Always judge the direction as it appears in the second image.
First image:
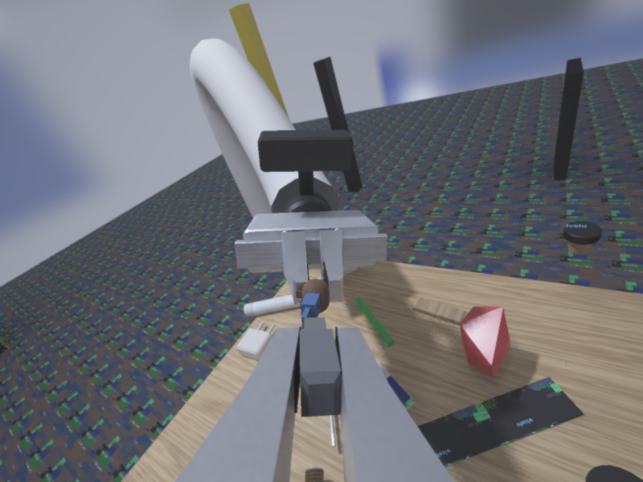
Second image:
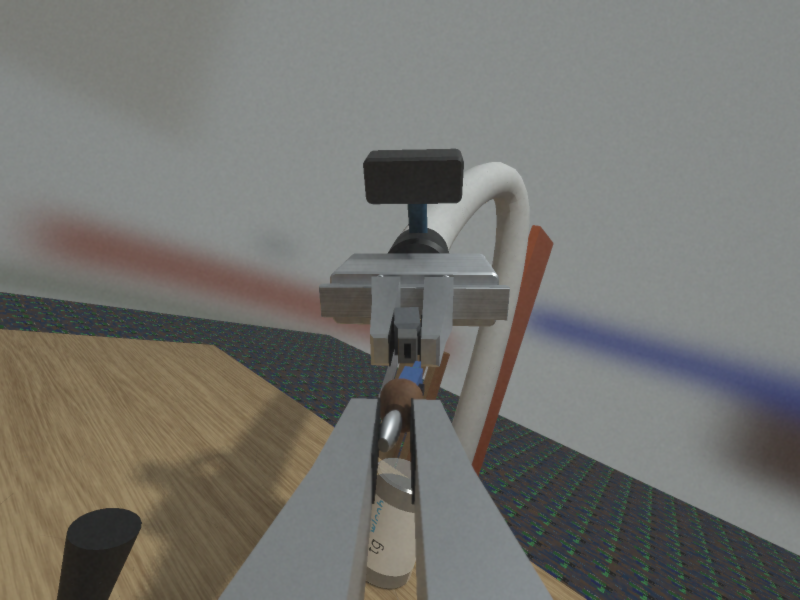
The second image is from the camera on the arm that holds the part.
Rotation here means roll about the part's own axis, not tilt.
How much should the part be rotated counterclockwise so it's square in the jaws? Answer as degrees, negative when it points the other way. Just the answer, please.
0
